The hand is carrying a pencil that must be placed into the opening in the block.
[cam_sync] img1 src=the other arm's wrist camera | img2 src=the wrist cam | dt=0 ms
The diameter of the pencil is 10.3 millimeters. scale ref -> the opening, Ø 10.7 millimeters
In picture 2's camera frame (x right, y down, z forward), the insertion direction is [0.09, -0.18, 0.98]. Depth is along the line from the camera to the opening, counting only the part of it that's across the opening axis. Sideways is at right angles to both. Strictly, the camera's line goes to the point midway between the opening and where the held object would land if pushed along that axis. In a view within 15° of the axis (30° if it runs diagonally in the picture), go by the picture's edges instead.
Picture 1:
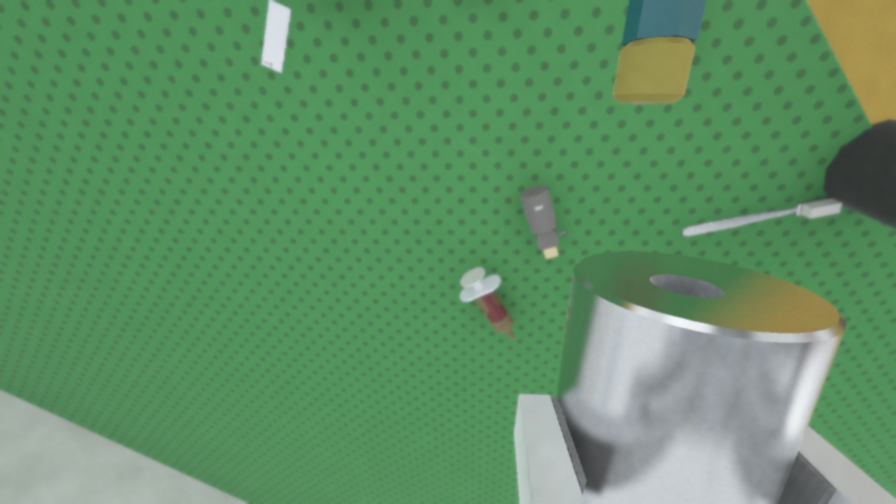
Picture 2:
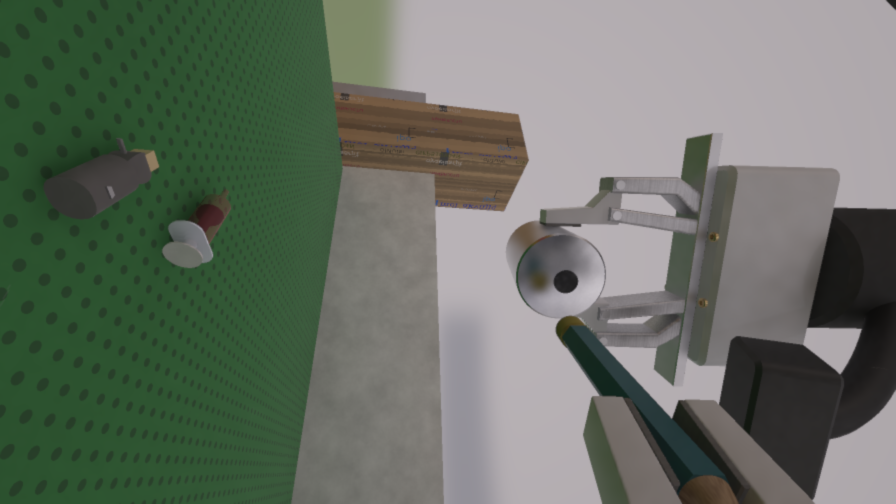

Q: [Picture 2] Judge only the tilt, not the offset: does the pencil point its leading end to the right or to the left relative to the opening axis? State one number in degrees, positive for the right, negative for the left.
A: -3.6
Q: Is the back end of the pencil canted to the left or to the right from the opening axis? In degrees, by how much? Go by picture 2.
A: right, 3.6°
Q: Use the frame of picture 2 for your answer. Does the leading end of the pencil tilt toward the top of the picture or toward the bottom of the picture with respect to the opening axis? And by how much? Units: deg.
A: up, 0.1°
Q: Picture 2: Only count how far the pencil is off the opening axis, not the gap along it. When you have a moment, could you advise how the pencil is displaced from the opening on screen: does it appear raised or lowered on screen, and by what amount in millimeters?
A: Lowered, 9.5 mm
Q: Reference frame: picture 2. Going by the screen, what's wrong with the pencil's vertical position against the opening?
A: It's low
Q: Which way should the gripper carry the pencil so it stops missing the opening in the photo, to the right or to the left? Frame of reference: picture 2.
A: It should carry it to the right.
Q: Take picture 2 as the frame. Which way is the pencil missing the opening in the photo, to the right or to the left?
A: It's missing it to the left.
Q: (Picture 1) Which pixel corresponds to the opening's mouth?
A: (685, 285)
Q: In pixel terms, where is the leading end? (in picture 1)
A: (645, 102)
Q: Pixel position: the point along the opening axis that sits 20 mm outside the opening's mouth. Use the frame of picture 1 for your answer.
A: (712, 167)
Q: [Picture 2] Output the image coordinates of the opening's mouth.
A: (565, 281)
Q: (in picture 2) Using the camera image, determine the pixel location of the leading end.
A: (568, 328)
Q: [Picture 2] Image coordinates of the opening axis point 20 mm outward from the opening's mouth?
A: (578, 295)
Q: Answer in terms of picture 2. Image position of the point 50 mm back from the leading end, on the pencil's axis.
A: (638, 414)
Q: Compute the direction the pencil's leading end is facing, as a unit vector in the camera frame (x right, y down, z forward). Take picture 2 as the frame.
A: [0.02, -0.18, 0.98]
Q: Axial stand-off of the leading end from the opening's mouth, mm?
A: 29.8 mm
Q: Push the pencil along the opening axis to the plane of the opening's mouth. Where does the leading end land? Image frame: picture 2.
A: (552, 302)
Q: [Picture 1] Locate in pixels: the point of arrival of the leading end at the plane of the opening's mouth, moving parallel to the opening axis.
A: (616, 273)
